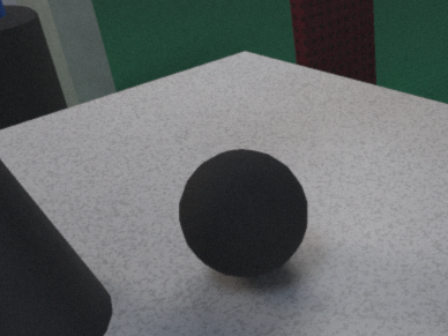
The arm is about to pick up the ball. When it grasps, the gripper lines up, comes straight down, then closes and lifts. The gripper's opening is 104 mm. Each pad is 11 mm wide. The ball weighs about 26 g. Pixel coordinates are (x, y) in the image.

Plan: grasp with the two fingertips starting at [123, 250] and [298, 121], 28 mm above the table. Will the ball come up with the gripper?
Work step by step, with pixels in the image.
Way in: clear.
The fingers overlap it by 13 mm from their tips.
They meet a corner or a slope.
That's too steep for friction to hold.
Answer: No
